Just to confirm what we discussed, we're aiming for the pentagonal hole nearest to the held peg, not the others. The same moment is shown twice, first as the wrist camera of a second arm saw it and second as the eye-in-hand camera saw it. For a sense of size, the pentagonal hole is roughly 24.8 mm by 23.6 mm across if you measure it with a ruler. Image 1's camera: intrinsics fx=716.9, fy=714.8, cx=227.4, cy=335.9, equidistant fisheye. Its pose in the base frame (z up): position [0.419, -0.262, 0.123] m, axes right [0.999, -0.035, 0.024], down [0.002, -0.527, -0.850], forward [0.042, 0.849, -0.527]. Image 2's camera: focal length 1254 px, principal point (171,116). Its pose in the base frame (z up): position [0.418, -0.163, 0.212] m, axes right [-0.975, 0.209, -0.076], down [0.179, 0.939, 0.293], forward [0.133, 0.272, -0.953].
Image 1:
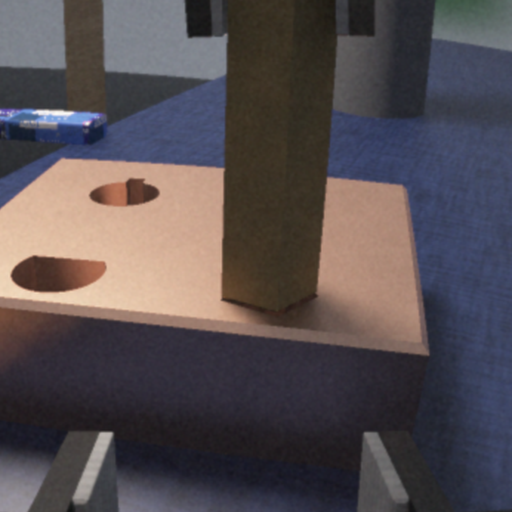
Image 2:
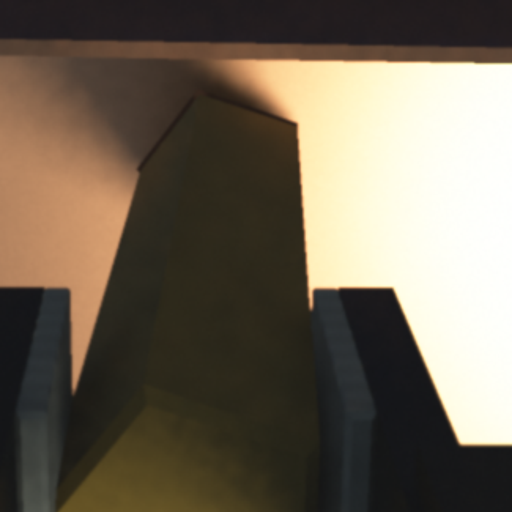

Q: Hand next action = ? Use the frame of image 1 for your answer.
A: It's lined up and straight, so push it straight in.
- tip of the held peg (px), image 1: (266,290)
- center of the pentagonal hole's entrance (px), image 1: (267,290)
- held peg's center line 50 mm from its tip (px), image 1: (276,93)
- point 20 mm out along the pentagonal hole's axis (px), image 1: (271,216)
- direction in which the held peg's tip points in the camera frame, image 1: [-0.02, 0.85, 0.53]
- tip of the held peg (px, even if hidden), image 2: (226,171)
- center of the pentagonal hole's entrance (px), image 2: (224,171)
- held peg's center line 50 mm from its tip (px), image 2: (210,326)
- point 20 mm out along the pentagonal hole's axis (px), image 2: (219,222)
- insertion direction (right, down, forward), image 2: [0.08, -0.29, 0.95]
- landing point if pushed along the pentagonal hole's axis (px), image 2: (226,171)
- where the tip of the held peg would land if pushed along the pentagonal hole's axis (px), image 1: (266,290)
